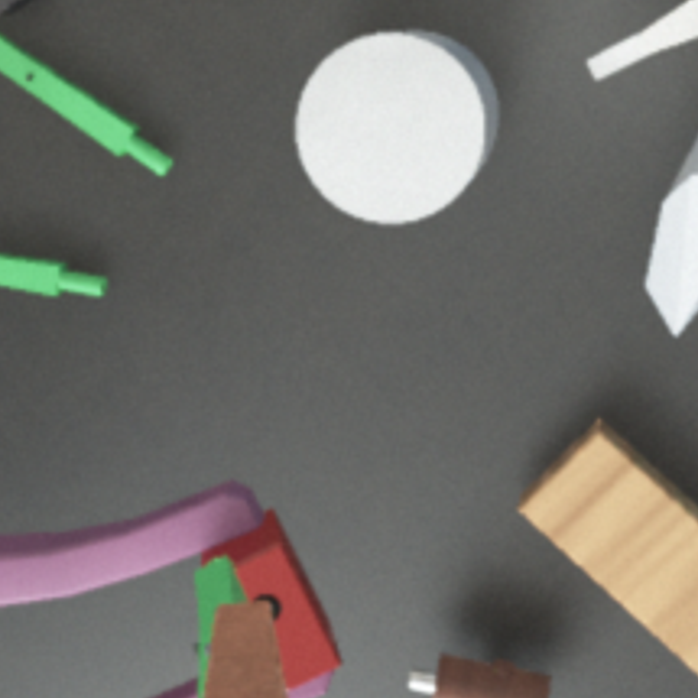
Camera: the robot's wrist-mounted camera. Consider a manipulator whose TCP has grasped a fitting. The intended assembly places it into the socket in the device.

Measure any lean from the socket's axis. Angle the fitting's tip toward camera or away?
toward

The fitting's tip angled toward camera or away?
away

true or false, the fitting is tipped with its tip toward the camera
false

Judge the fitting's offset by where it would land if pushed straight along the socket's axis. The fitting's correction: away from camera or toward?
Away from the camera.

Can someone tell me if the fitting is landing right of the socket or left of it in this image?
It's landing left of it.

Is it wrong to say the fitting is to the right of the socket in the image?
Yes
